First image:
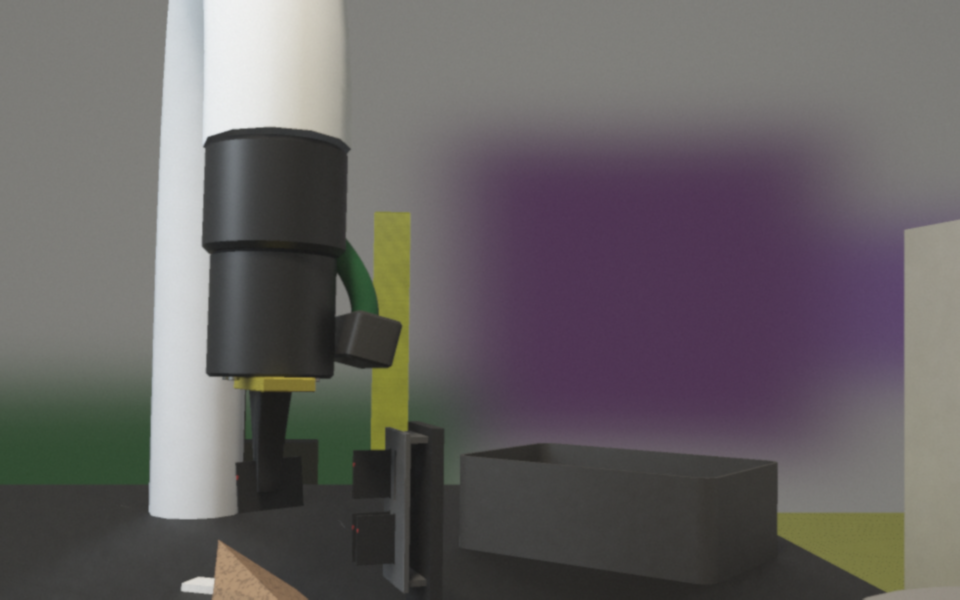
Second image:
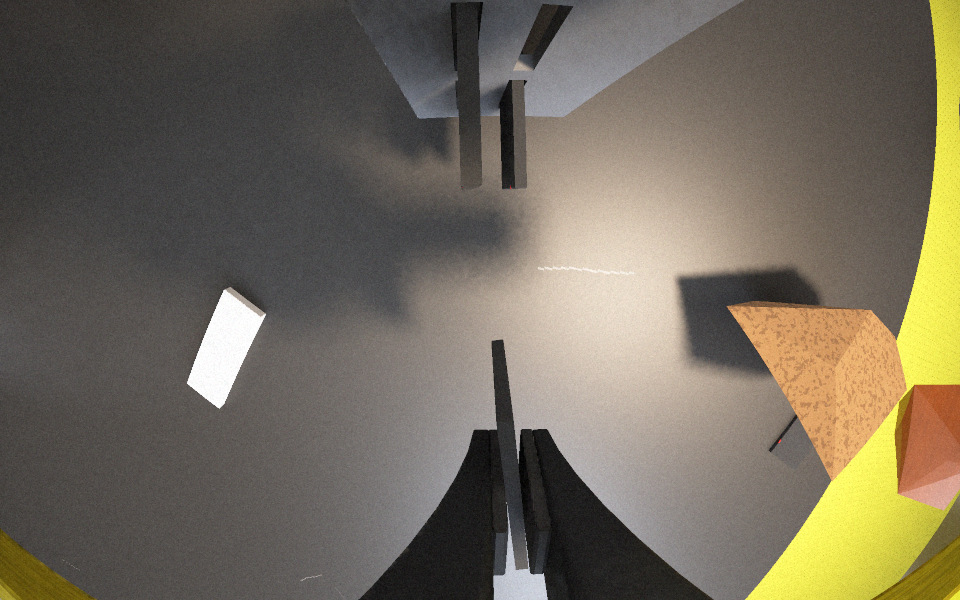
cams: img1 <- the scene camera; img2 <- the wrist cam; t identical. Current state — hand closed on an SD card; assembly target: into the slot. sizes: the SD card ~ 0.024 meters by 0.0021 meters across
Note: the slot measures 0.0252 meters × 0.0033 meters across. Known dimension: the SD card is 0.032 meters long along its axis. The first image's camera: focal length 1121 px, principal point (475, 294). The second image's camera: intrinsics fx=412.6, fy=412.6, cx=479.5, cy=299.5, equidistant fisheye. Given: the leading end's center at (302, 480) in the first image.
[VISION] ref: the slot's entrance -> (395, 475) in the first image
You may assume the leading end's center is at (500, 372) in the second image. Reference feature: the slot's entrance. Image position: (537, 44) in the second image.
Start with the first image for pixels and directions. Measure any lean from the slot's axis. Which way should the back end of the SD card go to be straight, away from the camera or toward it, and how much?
Away from the camera, 5 degrees.

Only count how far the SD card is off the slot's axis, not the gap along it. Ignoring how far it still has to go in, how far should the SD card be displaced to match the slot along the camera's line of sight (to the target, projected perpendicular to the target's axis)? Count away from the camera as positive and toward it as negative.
-5.8 mm

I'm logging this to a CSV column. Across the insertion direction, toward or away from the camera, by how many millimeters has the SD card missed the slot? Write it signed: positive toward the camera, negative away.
-5.8

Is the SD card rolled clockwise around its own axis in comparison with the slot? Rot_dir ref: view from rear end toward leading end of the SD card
no

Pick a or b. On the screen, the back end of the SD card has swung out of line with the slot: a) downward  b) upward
a

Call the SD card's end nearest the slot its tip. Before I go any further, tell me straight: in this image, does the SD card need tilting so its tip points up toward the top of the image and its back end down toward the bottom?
No
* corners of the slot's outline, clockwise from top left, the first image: (394, 449), (396, 450), (395, 501), (393, 500)
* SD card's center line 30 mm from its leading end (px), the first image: (240, 487)
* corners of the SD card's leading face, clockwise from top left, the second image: (491, 340), (503, 338), (513, 419), (496, 421)
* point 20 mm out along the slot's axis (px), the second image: (542, 192)
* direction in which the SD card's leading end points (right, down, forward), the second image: [-0.12, -0.94, -0.31]
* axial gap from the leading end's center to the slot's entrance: 45.3 mm
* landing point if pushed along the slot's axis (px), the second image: (493, 47)
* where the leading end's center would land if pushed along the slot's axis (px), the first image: (392, 477)
